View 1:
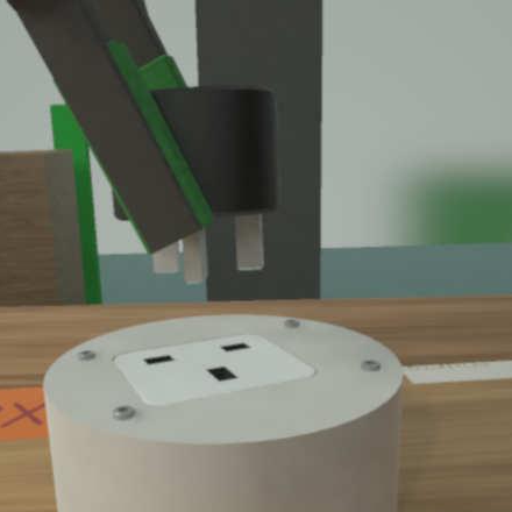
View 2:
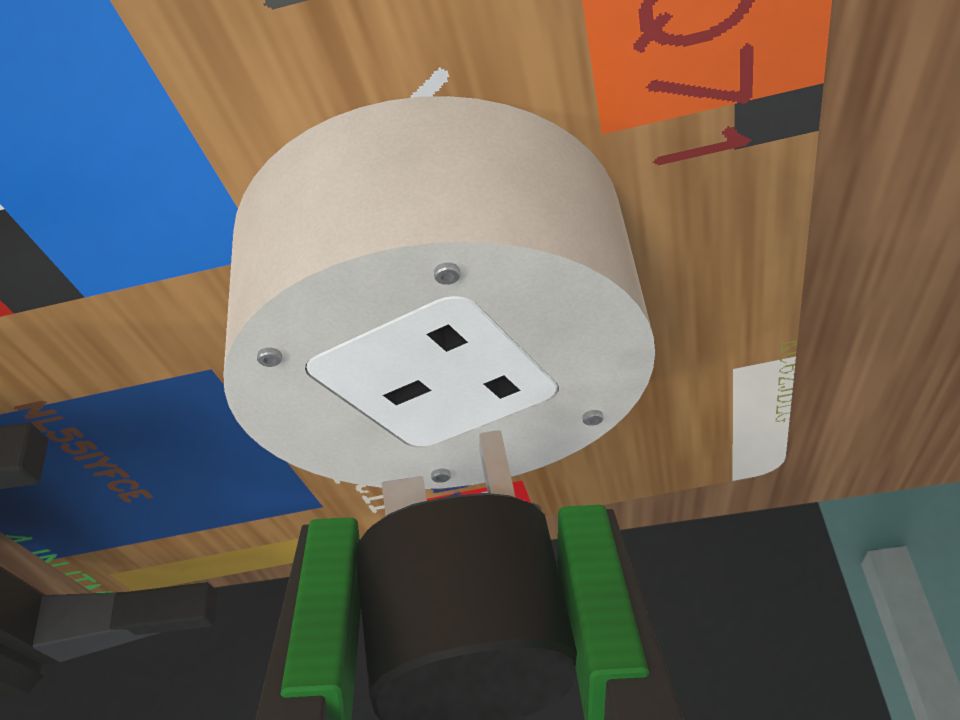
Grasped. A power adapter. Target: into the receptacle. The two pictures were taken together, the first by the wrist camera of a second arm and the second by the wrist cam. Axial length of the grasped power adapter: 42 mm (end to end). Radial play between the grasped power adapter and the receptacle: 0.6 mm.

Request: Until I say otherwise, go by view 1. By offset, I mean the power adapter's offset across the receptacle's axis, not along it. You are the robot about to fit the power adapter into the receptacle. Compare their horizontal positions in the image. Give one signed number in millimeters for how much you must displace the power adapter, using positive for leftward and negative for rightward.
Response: -1 mm
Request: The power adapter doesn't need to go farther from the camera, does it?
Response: Yes, it does.
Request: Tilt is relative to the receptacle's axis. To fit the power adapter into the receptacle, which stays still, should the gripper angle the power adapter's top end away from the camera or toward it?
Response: Angle the top end 4 degrees toward the camera.
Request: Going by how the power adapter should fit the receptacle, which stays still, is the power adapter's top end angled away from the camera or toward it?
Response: The top end is angled 4 degrees away from the camera.
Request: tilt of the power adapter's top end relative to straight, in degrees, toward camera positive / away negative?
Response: -4°
